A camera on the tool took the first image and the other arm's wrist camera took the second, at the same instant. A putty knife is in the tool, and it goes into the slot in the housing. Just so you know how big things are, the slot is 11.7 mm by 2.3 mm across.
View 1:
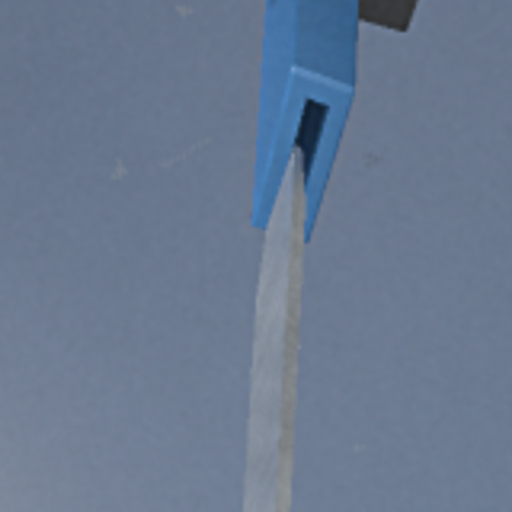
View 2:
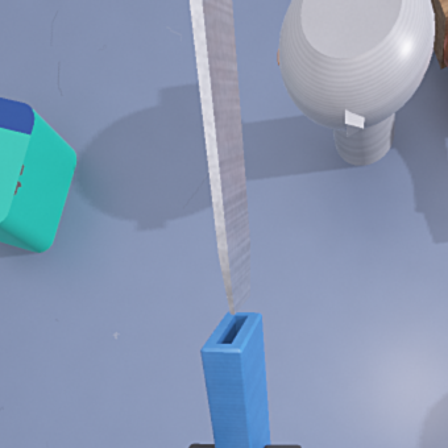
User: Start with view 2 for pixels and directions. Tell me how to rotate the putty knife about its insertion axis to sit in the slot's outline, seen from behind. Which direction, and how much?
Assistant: Counterclockwise, 3.4 degrees
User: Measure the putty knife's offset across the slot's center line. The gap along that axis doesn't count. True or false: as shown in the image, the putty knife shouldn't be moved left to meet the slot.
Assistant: False
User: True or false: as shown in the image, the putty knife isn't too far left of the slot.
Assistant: True
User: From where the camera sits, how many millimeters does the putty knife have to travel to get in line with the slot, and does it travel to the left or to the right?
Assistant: 1 mm, to the left
